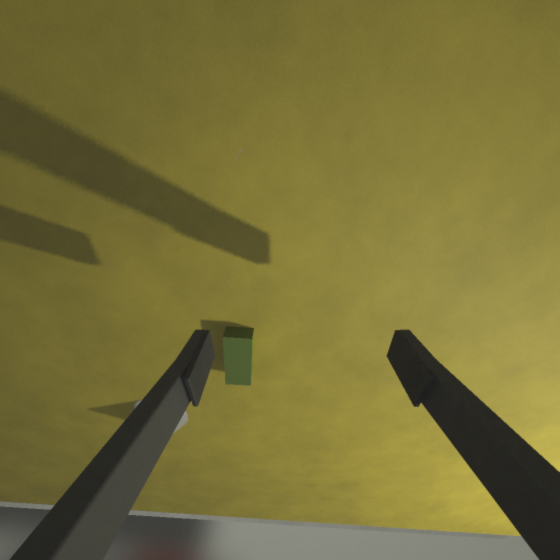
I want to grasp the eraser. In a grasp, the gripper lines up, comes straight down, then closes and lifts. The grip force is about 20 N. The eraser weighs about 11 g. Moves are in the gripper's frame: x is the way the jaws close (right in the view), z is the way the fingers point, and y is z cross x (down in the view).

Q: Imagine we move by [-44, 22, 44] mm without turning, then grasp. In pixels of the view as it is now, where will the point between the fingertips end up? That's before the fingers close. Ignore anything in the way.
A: [237, 320]

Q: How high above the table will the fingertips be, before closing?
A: 4 mm

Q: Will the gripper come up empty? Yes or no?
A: Yes
